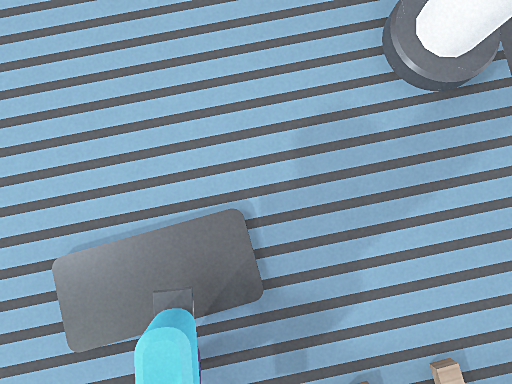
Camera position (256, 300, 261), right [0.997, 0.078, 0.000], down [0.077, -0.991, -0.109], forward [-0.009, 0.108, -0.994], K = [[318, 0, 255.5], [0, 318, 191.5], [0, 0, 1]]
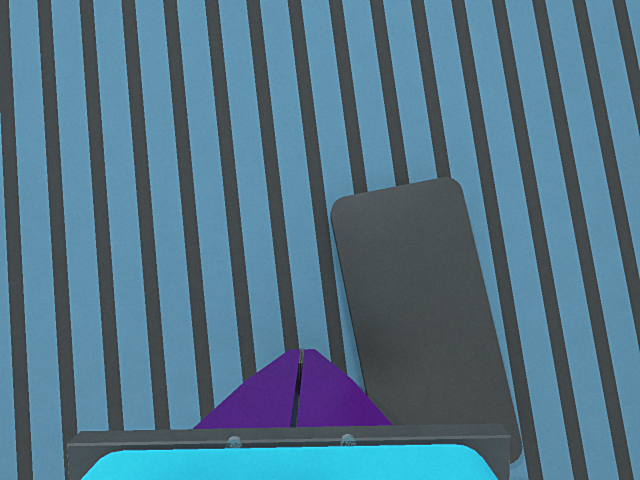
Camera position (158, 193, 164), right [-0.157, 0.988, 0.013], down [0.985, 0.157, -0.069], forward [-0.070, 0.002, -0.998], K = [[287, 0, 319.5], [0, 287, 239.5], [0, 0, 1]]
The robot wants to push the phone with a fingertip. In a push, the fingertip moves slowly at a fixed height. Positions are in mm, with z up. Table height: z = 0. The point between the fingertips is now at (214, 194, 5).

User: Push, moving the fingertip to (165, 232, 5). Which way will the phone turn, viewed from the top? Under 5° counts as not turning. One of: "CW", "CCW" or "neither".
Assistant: CW
